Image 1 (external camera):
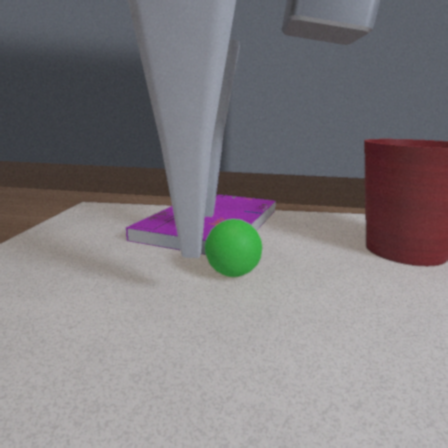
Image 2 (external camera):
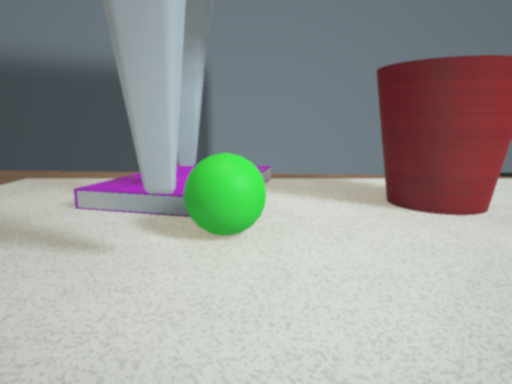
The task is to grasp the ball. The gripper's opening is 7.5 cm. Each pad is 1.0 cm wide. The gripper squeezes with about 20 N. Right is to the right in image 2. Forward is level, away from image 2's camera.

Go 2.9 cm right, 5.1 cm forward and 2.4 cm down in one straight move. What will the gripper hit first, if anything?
The ball
